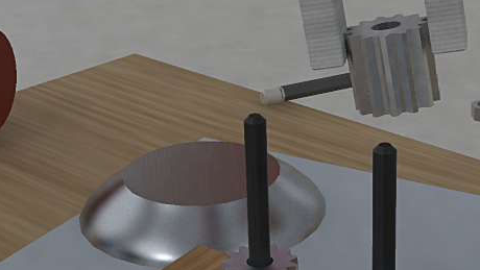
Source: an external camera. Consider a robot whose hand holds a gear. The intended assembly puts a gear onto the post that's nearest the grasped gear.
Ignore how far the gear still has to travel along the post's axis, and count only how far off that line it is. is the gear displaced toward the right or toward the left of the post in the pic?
toward the right
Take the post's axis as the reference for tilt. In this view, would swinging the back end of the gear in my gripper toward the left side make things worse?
Yes
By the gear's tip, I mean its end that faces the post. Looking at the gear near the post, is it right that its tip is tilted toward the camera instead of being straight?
Yes
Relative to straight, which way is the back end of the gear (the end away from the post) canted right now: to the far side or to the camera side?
Far side
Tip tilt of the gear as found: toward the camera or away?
As found, the tip is tilted 3° toward the camera.
